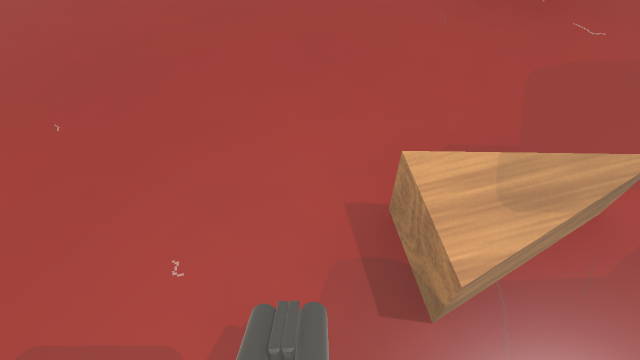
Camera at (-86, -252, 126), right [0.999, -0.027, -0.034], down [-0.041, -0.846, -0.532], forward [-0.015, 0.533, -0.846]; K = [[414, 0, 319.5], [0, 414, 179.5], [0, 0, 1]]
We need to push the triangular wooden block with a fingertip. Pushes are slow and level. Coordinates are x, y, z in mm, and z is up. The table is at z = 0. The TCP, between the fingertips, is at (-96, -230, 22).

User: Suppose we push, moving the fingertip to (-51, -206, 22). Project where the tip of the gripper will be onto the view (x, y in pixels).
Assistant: (456, 236)

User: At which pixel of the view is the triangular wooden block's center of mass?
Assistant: (491, 221)

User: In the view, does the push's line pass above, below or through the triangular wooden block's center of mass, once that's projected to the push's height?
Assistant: Through it

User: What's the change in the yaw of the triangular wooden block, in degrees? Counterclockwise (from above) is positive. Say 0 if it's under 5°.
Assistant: 0
